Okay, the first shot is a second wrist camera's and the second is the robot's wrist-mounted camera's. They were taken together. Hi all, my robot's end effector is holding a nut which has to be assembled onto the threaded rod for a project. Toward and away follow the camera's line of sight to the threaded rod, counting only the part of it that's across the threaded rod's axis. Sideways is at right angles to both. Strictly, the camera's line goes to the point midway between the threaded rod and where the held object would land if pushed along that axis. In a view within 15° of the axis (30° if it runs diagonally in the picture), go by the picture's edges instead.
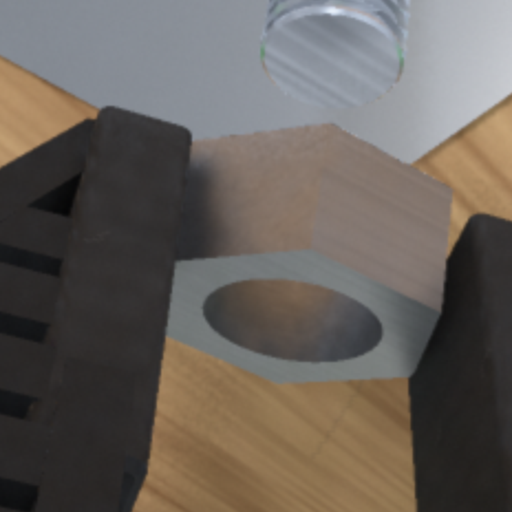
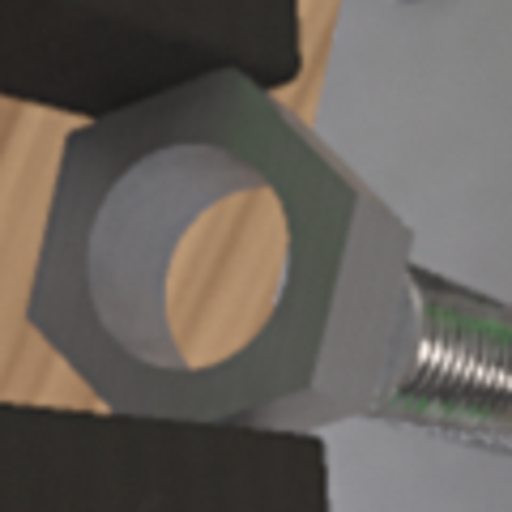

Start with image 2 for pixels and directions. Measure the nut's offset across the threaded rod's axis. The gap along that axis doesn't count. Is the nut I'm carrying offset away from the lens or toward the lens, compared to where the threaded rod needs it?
It's offset toward the lens.
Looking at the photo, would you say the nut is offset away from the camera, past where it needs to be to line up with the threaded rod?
No
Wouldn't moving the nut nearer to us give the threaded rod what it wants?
No
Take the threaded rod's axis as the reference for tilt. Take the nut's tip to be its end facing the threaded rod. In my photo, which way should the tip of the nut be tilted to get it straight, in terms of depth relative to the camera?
Toward the camera
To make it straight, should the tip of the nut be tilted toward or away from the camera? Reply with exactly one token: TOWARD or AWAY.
TOWARD
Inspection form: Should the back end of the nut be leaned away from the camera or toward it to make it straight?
The back end should be leaned 7° away from the camera.
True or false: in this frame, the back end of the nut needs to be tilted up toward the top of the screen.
False
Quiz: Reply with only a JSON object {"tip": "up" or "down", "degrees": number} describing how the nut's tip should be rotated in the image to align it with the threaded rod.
{"tip": "up", "degrees": 3}
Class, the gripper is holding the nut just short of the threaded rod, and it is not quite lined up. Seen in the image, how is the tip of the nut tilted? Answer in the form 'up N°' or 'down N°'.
down 3°
